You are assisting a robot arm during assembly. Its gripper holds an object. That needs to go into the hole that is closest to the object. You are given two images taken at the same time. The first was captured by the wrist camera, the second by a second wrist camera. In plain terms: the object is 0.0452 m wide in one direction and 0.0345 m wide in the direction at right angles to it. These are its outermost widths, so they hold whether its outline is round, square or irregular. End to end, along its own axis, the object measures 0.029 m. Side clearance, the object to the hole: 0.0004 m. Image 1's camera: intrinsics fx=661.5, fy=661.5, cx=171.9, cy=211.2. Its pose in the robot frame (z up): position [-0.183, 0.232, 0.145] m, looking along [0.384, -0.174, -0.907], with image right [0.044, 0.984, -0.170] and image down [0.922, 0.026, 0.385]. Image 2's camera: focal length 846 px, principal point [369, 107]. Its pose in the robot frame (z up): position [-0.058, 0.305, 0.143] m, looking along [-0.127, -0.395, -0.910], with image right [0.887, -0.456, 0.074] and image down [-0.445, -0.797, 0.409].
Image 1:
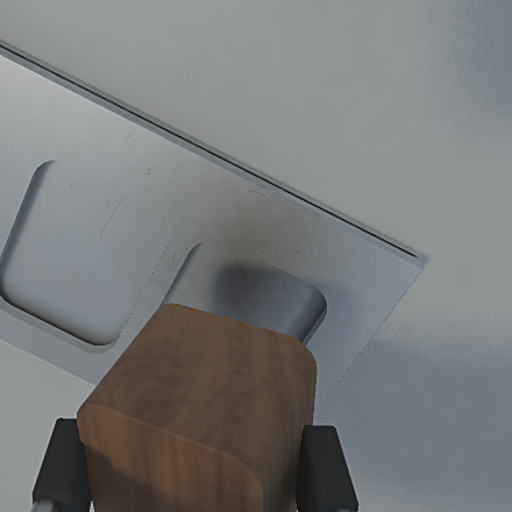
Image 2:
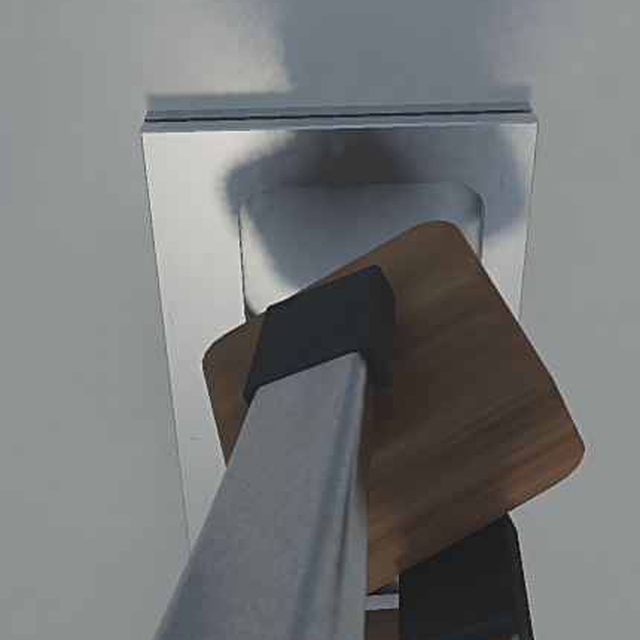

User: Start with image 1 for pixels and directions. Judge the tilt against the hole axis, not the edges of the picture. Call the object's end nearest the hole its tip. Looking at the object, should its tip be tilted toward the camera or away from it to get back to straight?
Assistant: away

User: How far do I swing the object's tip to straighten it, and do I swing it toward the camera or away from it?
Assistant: 11.2°, away from the camera
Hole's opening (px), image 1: [225, 336]
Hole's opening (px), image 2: [362, 265]
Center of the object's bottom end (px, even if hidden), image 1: [232, 400]

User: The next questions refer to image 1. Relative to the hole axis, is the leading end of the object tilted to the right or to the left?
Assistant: Right

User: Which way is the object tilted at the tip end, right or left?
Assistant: Right
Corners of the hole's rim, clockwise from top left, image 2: [236, 188], [487, 181], [476, 334], [246, 344]
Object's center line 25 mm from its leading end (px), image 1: [179, 496]

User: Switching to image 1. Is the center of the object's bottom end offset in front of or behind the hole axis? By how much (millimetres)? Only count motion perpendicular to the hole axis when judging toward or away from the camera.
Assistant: In front, 1 mm
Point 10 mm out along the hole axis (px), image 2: [366, 297]
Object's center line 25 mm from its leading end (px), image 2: [417, 470]

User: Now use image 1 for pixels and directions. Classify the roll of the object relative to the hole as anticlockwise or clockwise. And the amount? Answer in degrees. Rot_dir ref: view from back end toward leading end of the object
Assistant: Anticlockwise, 25.4 degrees

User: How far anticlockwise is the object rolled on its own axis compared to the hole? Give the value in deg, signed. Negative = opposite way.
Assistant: +25.4
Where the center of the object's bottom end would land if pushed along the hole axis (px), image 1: [241, 336]
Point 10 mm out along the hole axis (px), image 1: [220, 361]
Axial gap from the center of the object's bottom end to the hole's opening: 24 mm
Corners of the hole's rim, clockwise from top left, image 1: [201, 229], [338, 298], [245, 431], [123, 371]
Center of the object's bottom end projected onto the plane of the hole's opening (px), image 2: [350, 251]
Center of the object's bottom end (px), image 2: [358, 334]

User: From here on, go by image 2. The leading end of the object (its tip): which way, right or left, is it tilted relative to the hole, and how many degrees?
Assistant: Left, 14.6°

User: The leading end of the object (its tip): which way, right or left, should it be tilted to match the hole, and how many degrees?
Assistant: Right, 14.6°

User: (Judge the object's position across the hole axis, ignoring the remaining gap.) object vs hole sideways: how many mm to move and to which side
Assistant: 2 mm, right

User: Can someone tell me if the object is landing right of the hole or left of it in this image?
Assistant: It's landing left of it.
